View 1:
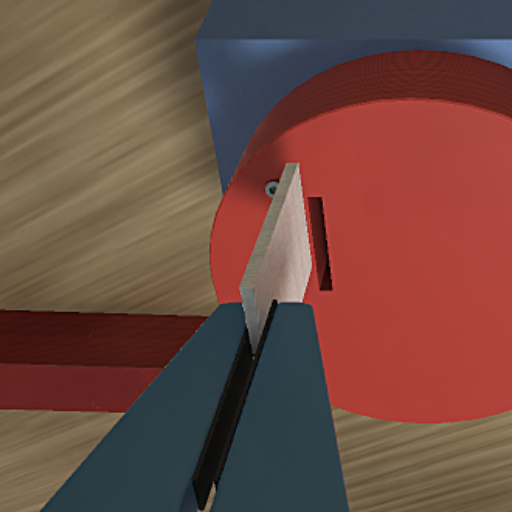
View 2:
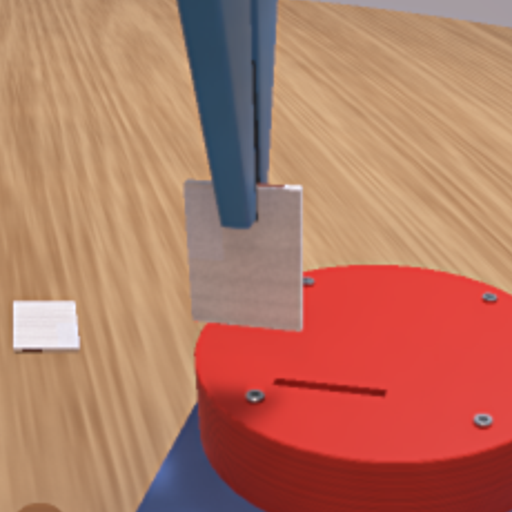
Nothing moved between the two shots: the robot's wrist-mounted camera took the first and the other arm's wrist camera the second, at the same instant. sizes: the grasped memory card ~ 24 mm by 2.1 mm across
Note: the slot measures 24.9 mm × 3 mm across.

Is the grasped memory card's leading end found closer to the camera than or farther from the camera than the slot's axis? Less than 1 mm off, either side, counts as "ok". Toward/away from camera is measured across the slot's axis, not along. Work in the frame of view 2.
farther

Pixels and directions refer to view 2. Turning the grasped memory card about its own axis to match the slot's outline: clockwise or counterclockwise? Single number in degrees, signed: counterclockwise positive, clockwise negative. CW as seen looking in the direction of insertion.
0
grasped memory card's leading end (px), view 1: (299, 215)
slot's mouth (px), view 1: (320, 245)
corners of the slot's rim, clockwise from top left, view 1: (307, 197), (321, 197), (332, 290), (319, 290)
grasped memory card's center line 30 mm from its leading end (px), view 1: (260, 337)
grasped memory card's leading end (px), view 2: (247, 324)
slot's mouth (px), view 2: (329, 387)
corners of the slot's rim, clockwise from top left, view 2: (275, 377), (386, 389), (385, 397), (272, 385)
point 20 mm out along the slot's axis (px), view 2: (330, 306)
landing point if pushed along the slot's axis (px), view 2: (249, 377)
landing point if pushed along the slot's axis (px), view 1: (313, 173)
